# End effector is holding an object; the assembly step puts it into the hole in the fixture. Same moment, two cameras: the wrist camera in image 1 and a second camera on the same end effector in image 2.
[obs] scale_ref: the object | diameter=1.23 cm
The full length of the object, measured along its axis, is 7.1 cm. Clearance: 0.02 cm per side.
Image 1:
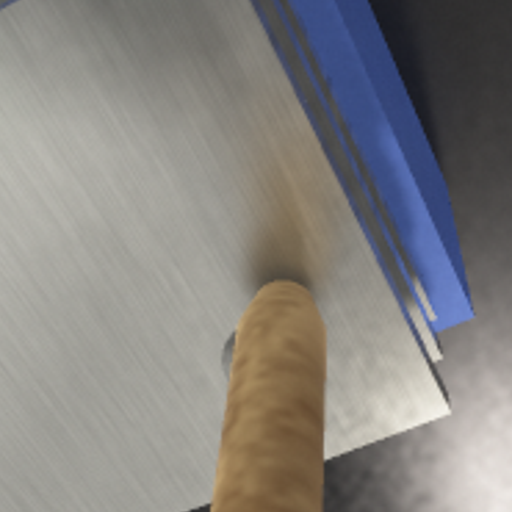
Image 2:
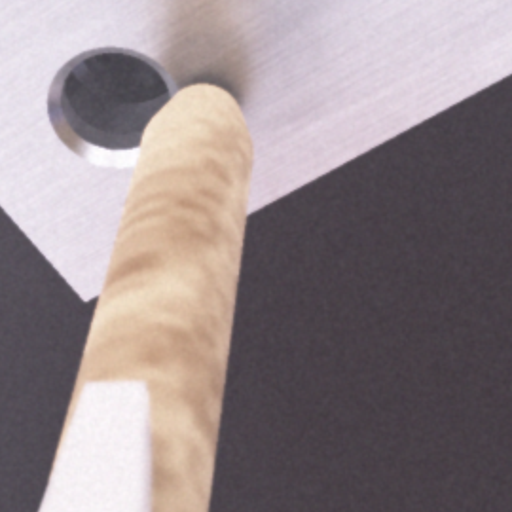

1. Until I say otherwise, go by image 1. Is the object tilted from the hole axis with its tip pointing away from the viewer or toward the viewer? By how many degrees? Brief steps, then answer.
Tip at x=284, y=307
30 mm back along its center line: x=272, y=441
If it were straight, that would be at x=274, y=430
The difference has a component of 11.4 px away from the viewer
At about 6.84 px/mm, that's 11.4 / 6.84 = 1.7 mm
Its back end leans asin(1.7 / 30) = 3° that way, so its tip points toward the viewer
So: 3 degrees toward
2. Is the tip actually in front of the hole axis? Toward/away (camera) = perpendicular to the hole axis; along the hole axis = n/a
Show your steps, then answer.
Image 1: tip at x=284, y=307, hole at x=274, y=362
Image 2: tip at x=204, y=118, hole at x=114, y=108
Let g be the gap along the axis, d the offset away from image 1's camera, and s the offset to the right in image 1
s ≈ 0.7 mm
In image 1 it looks -7.9 mm out along the axis: 0.53 g + 0.85 d = -7.9
In image 2 it looks 10.1 mm across the axis (right is positive): -0.97 d + 0.26 s = 10.1
Solving: g = 1.5 mm, d = -10.2 mm
So: yes
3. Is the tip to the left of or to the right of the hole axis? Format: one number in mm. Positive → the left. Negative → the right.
-0.7
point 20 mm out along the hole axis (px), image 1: x=267, y=442
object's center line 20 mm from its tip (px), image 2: x=185, y=213
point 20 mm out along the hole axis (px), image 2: x=96, y=202
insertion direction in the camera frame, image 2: [0.05, -0.58, 0.82]
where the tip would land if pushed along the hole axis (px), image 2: x=204, y=111
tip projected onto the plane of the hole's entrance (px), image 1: x=284, y=301
